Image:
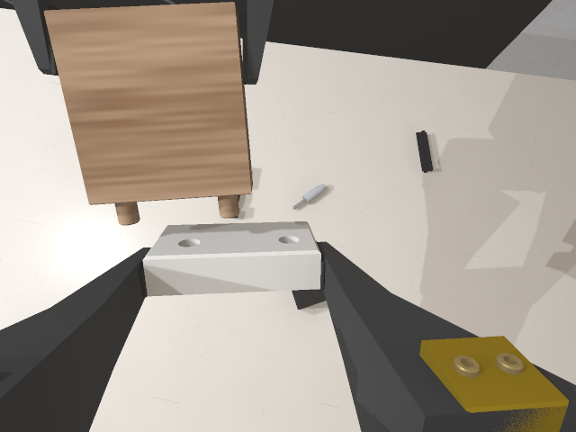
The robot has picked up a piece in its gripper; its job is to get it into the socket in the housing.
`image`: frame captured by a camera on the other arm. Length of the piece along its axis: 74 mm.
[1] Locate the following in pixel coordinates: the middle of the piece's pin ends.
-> [180, 219]
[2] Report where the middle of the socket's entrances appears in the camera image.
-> [239, 241]
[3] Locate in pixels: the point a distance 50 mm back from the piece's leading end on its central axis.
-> [159, 87]
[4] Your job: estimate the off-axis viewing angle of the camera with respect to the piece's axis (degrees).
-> 73°
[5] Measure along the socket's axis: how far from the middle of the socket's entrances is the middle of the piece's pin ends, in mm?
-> 8.6 mm
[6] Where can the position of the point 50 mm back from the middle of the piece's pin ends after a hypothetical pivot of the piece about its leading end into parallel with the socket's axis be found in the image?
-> [167, 86]
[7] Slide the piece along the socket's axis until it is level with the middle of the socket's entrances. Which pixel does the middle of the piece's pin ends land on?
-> [182, 239]
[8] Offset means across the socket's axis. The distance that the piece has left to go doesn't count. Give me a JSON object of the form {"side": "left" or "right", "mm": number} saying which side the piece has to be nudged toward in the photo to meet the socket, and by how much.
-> {"side": "right", "mm": 22.7}
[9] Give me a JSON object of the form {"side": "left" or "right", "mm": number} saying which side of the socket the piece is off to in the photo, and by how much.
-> {"side": "left", "mm": 22.7}
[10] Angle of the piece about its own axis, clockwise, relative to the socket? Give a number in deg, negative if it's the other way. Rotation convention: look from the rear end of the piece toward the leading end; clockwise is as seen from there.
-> 1
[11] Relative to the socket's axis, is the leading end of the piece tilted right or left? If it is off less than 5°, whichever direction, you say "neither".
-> neither
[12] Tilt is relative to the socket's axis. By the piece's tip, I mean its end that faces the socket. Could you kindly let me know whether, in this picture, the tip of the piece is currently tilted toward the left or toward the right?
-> The tip is tilted toward the right.
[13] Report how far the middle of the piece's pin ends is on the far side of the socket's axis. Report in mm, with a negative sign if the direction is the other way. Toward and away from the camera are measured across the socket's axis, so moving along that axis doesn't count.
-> 7.7
